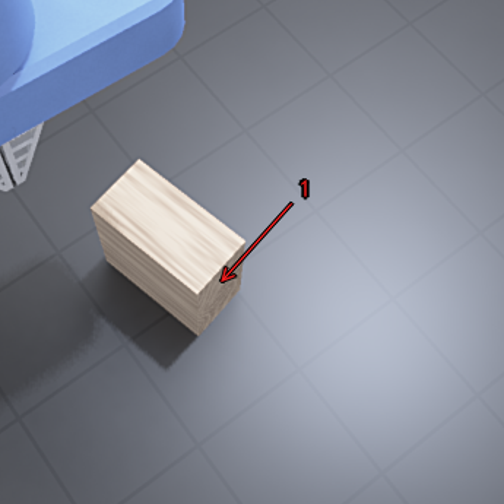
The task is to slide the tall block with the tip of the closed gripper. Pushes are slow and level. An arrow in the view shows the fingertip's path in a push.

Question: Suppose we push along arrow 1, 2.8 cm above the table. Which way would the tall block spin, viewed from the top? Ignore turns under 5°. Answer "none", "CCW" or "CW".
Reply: CW
